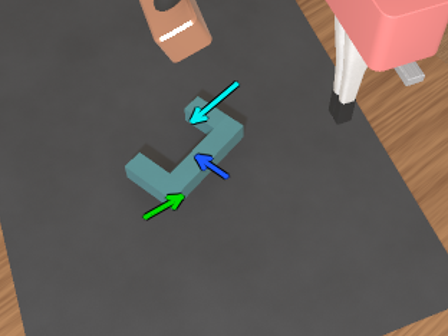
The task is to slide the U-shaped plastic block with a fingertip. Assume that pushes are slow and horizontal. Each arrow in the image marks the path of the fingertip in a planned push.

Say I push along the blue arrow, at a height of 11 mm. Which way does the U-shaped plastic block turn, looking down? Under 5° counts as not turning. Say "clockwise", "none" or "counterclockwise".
none
